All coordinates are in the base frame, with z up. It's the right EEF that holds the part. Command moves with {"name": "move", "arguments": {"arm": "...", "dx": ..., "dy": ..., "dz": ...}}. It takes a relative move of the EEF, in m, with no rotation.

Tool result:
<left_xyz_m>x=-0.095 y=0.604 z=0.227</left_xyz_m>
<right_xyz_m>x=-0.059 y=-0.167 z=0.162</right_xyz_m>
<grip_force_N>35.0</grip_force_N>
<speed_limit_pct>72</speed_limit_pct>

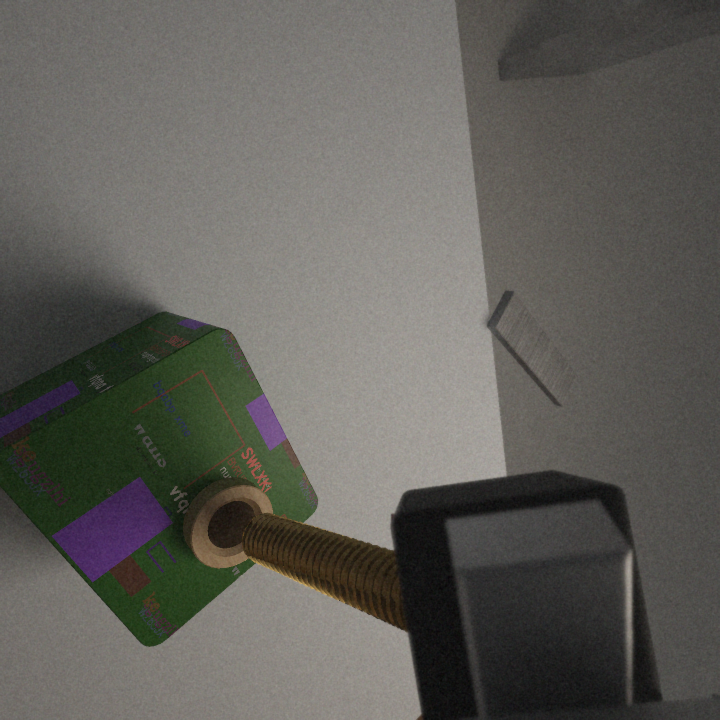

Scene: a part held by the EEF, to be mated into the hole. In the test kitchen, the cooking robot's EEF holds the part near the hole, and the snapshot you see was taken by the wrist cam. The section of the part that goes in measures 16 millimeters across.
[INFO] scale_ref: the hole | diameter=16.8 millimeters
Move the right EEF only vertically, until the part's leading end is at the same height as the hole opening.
{"name": "move", "arguments": {"arm": "right", "dx": 0.000, "dy": 0.000, "dz": -0.008}}
